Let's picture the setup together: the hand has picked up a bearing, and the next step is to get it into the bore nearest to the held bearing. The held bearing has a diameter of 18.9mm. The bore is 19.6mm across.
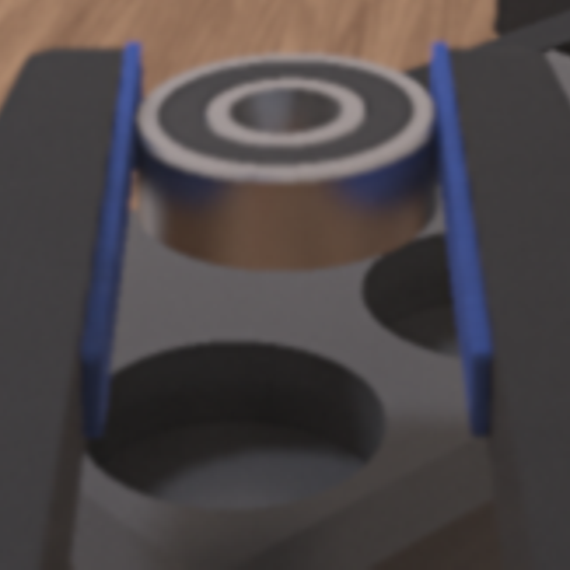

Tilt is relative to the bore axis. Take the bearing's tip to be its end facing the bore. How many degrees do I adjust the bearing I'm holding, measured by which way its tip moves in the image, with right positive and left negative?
-2°
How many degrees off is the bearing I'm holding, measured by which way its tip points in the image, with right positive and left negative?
2°
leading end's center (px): (288, 199)
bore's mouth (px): (232, 419)
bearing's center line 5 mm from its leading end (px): (285, 123)
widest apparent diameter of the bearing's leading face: 301 px
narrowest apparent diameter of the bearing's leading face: 135 px
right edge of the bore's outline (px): (386, 418)
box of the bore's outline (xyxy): [77, 340, 385, 508]
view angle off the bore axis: 60 degrees
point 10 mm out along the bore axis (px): (231, 271)
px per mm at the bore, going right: 15.8
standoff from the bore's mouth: 0.015 m
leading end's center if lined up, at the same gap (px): (231, 201)
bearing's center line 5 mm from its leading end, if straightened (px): (288, 123)
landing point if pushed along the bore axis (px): (288, 416)
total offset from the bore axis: 0.004 m
